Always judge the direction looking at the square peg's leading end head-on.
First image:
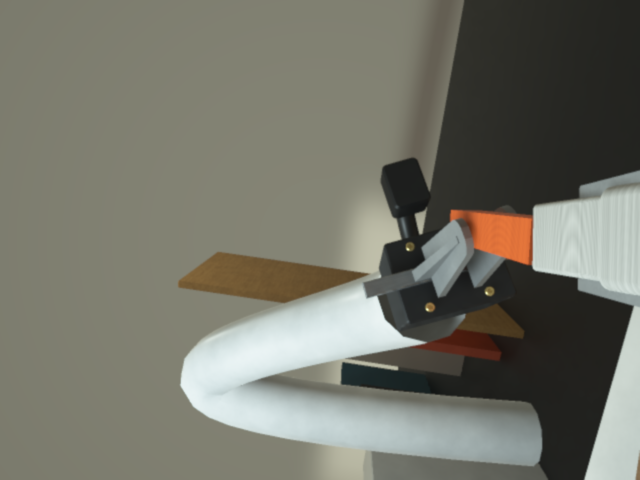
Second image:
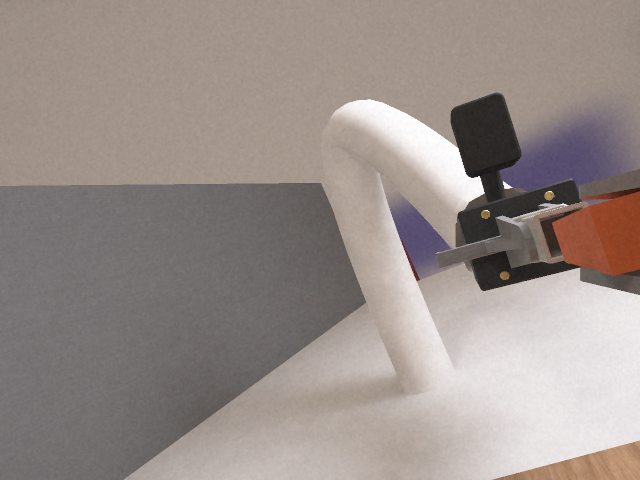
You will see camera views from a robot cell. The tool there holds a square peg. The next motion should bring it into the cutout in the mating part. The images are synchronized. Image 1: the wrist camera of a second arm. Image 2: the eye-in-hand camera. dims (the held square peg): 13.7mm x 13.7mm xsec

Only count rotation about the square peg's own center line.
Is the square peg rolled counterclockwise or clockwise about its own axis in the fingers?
Clockwise
